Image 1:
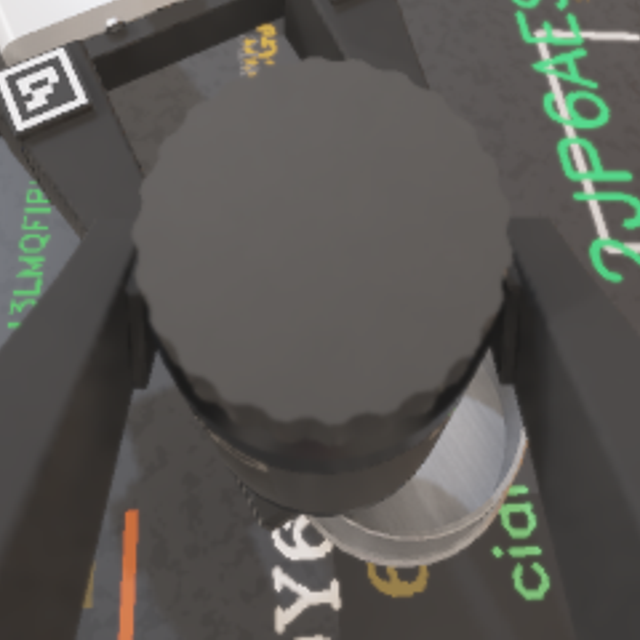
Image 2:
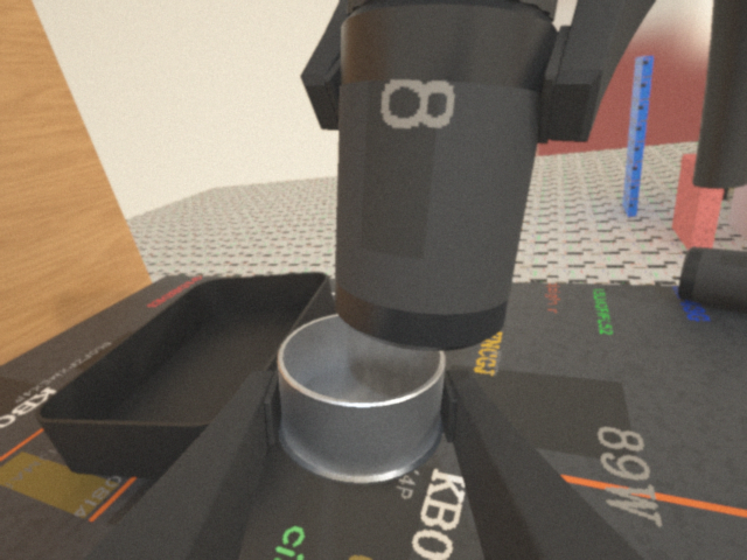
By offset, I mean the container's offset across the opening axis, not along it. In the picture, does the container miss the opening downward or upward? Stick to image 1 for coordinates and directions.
It misses downward in the picture.
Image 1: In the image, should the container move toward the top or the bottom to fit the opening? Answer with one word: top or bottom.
top
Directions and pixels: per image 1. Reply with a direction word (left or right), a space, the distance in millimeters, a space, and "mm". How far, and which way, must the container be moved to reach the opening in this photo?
right 15.1 mm
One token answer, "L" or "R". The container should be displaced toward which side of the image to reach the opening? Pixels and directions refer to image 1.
R
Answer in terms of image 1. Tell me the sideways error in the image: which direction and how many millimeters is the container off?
Left, 15.1 mm
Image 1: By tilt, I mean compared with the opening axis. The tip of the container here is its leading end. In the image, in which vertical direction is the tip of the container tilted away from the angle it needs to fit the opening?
Up
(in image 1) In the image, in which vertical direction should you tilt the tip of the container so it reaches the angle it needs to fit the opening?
Down
